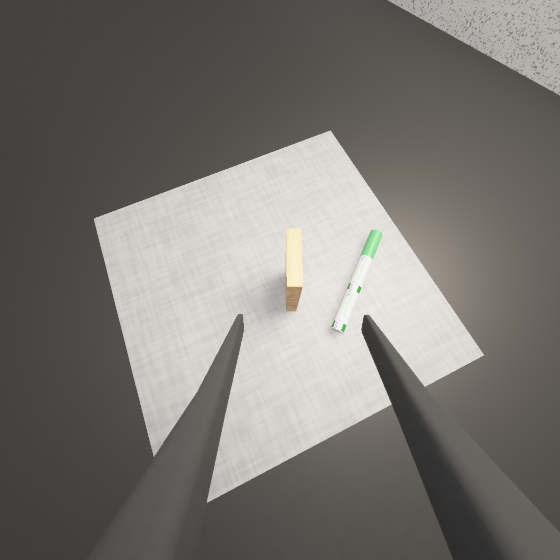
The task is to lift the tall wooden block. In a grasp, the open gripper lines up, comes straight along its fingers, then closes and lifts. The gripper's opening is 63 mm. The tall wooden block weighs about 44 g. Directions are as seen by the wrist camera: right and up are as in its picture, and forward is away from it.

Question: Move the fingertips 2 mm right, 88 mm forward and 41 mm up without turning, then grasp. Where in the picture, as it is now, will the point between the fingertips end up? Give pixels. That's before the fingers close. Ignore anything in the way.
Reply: (296, 259)

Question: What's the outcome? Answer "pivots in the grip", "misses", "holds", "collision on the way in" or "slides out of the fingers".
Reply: holds

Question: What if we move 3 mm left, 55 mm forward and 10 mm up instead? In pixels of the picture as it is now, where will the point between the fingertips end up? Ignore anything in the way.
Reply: (292, 296)

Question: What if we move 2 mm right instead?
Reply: (306, 322)

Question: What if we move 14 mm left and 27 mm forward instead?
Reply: (276, 314)

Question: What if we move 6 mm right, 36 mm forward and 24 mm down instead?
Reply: (306, 348)
